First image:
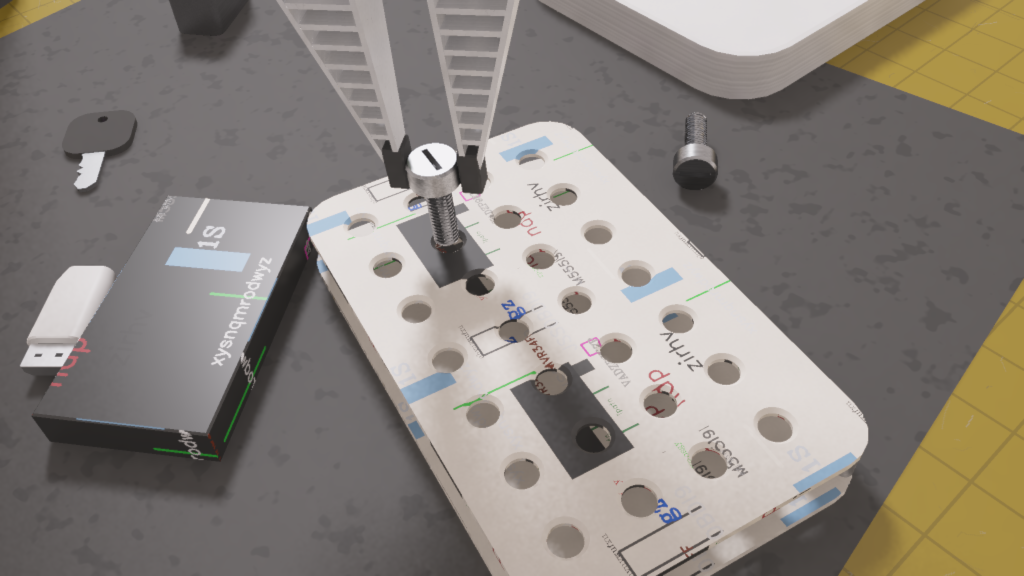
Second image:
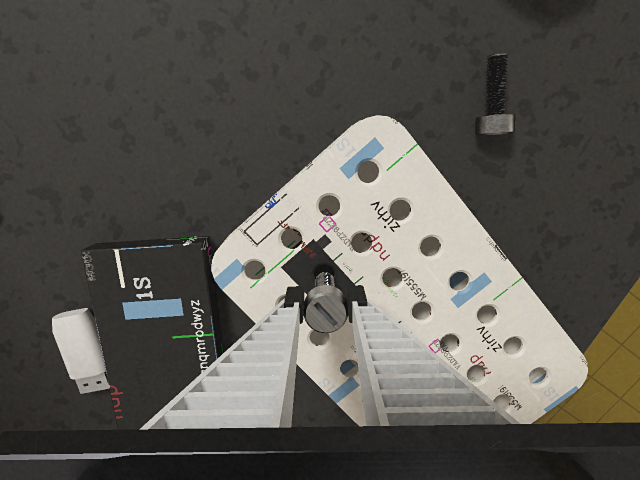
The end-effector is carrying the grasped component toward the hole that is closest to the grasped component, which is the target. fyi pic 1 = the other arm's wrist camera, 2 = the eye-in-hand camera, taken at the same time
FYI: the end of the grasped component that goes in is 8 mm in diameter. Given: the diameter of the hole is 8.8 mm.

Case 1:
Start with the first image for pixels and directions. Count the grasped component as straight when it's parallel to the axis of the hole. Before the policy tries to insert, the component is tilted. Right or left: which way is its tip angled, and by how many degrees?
Right, 3 degrees
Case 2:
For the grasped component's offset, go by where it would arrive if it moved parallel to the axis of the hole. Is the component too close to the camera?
Yes.
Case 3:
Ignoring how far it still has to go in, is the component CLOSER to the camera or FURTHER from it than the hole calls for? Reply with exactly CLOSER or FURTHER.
CLOSER
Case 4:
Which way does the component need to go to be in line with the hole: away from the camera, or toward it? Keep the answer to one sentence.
It needs to go away from the camera.
